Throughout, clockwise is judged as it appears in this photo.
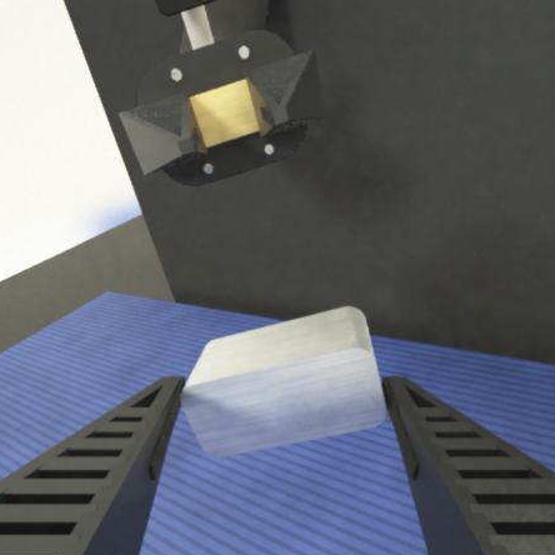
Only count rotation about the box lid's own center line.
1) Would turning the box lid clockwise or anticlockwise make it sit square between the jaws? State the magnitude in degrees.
16.8° clockwise
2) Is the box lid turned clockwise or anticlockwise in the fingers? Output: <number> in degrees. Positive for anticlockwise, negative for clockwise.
+16.8
